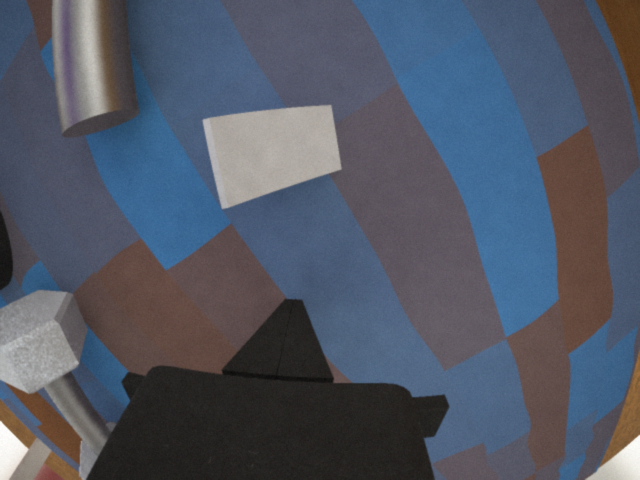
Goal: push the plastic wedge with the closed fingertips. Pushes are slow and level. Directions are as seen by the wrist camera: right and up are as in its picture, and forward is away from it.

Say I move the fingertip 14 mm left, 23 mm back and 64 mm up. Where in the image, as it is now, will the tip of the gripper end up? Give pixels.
(252, 158)

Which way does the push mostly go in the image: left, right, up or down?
up

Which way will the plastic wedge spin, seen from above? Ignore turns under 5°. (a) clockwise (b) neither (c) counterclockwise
a
